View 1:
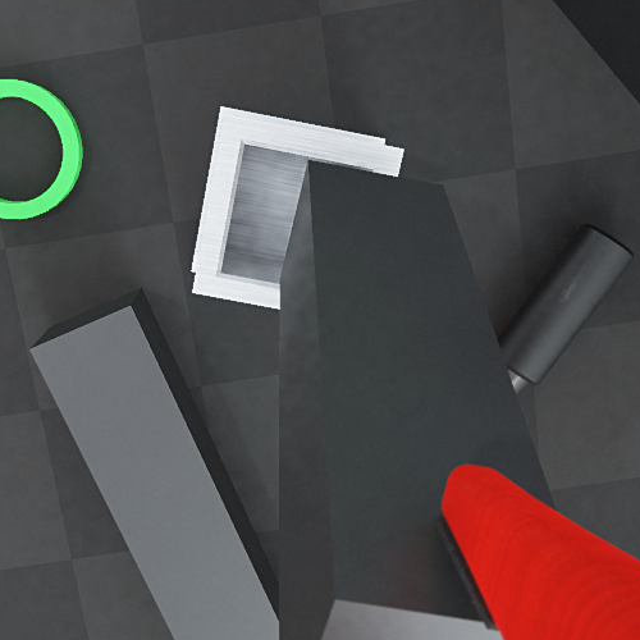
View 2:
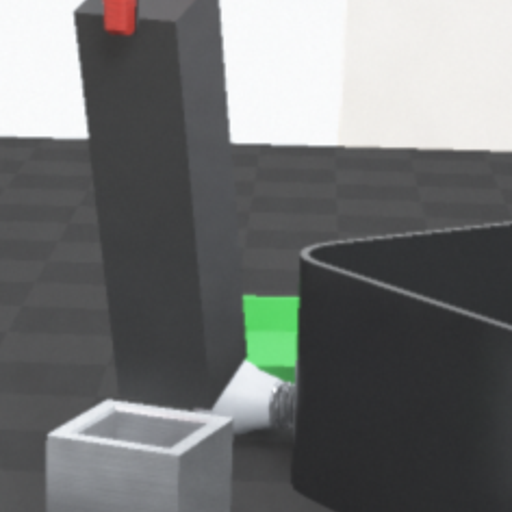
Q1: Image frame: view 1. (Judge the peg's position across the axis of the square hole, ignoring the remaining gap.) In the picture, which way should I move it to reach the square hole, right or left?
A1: left

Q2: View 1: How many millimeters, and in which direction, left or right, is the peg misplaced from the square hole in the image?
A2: 12.2 mm, right

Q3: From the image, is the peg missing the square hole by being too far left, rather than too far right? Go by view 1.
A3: No

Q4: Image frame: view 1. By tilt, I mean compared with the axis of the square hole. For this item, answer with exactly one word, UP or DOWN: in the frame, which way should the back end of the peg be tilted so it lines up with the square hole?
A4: UP

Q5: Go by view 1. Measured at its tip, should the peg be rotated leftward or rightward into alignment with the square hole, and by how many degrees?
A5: Leftward, 2.1°

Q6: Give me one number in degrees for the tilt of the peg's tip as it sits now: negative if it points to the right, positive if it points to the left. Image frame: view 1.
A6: -2.1°

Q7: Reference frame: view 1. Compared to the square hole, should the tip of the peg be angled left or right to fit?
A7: Left.

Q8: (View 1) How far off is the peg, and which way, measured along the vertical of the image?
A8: 1.0 mm toward the bottom

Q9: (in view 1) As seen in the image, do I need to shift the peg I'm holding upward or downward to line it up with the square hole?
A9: upward

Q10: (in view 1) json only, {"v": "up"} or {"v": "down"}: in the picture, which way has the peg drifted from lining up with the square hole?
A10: {"v": "down"}
